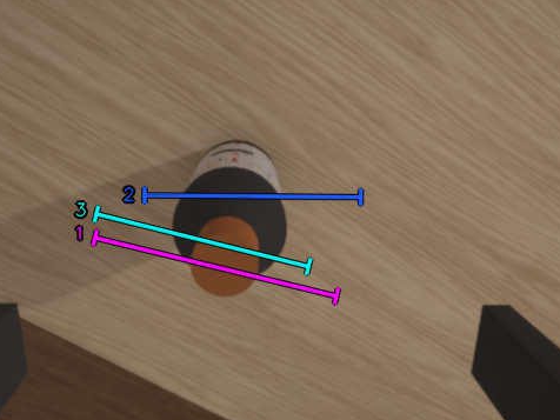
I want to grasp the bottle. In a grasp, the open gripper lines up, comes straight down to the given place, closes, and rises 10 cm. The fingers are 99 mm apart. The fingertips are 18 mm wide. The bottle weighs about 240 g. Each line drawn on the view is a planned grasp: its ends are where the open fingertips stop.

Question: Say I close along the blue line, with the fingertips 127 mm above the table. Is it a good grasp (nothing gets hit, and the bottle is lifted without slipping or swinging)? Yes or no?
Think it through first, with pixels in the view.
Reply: Open fingertips: (144, 195) and (360, 197)
Way in: clear.
The fingers overlap it by 32 mm from their tips.
They only catch its edge, so the first finger pushes it aside.
Answer: No
